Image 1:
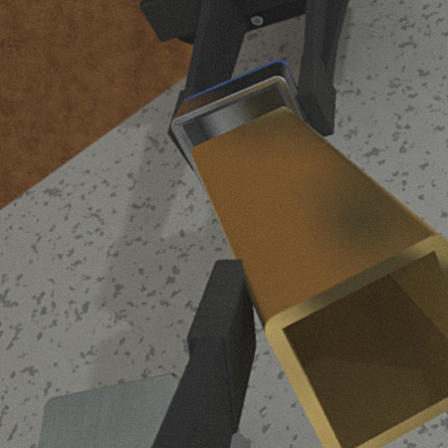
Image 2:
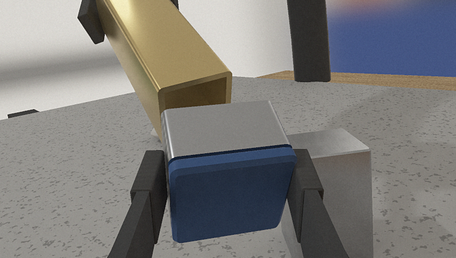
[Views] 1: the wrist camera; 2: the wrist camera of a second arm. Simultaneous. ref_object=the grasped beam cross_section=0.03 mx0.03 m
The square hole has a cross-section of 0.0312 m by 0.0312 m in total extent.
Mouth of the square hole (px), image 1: (251, 152)
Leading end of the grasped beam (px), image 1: (260, 173)
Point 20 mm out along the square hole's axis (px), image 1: (248, 175)
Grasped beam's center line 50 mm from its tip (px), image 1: (301, 232)
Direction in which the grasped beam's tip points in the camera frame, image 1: [-0.31, -0.31, 0.90]
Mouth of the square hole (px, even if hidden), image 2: (215, 143)
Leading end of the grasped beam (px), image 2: (196, 110)
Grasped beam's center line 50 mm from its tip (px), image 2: (155, 48)
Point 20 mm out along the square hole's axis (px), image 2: (205, 107)
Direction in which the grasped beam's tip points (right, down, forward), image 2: [0.44, 0.61, -0.65]
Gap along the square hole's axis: 0.0201 m
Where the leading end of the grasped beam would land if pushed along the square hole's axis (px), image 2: (206, 146)
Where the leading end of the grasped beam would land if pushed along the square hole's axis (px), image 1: (263, 151)
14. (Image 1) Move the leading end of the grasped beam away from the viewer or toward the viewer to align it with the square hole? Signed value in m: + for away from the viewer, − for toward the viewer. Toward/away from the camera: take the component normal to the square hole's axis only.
0.0009
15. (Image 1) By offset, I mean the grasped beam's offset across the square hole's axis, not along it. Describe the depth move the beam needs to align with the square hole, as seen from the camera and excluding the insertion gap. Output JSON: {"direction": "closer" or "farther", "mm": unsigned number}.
{"direction": "farther", "mm": 0.9}
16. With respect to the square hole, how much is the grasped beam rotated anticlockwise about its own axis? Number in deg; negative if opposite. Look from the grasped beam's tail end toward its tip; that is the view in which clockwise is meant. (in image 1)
-1.6
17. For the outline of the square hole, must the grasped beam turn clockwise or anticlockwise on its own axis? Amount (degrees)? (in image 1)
Anticlockwise, 1.6 degrees
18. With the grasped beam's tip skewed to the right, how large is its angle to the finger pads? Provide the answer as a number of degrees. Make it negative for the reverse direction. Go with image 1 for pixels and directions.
-17.8
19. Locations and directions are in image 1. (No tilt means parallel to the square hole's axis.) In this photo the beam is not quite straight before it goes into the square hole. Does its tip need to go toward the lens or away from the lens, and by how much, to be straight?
Toward the lens, 6.4°
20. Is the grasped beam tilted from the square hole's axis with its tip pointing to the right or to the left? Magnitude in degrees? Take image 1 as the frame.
Left, 12.1 degrees
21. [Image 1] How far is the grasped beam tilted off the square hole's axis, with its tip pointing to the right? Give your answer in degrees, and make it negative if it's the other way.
-12.1
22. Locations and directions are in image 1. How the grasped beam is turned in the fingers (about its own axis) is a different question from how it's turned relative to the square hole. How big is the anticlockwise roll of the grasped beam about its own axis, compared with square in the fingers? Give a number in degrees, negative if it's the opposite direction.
20.7
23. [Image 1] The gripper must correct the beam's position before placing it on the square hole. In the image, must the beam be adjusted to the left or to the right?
To the left
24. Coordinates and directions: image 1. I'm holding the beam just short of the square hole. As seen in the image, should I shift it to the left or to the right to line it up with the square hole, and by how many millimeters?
To the left, 3.4 mm
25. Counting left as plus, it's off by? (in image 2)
3.5 mm
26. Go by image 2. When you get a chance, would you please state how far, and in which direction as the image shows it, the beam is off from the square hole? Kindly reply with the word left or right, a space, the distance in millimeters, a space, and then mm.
left 3.5 mm
